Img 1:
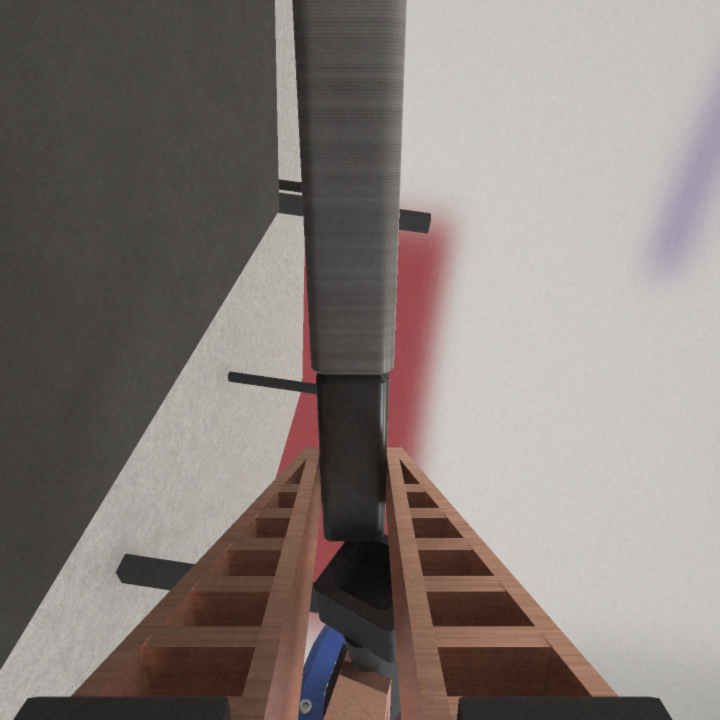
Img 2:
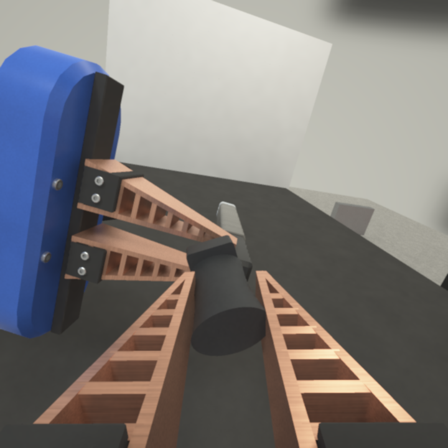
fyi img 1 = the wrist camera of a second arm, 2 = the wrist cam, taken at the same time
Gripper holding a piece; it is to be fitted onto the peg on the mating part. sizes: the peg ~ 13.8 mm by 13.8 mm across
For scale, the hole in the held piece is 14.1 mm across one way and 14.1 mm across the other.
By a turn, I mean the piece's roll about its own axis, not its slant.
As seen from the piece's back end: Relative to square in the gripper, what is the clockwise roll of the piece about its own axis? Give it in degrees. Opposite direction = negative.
-14

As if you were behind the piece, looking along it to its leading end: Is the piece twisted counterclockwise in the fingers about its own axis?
yes
